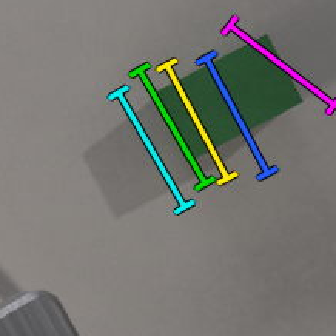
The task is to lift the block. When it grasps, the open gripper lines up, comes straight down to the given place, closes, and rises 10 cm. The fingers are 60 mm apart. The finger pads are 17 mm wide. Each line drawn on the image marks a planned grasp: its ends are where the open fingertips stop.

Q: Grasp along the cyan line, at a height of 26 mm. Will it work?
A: No.
